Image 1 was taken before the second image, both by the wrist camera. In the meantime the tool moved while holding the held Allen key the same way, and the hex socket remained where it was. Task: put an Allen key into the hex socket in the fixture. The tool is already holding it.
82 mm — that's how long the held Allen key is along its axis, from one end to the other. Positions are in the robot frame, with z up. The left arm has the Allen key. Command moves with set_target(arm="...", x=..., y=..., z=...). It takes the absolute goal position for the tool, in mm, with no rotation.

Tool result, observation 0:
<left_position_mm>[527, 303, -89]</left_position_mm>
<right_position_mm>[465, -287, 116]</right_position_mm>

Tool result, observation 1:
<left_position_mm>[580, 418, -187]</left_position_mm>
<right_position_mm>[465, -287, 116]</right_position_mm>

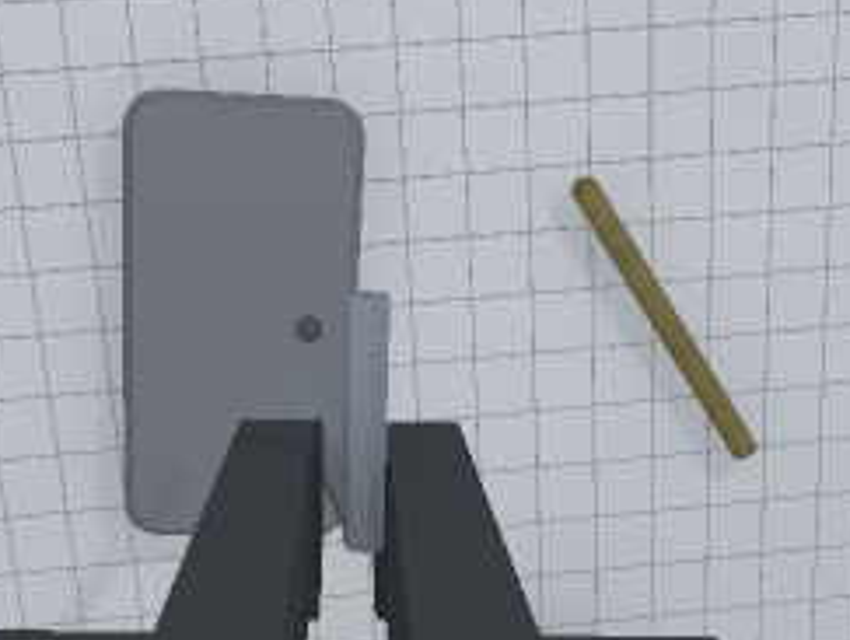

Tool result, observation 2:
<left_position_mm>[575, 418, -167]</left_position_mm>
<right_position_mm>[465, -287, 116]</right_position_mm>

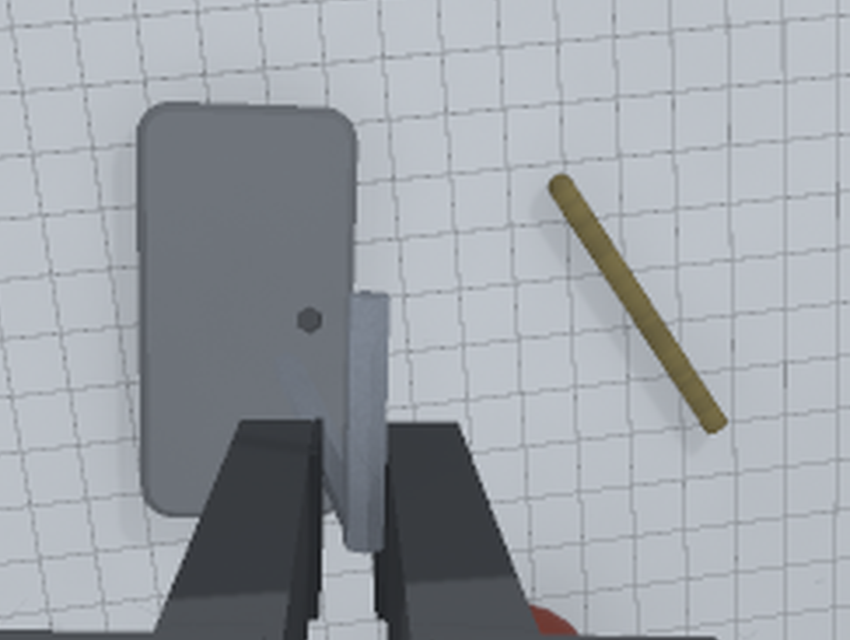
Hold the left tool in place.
set_target(arm="left", x=575, y=418, z=-167)
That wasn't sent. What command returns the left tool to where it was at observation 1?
set_target(arm="left", x=580, y=418, z=-187)
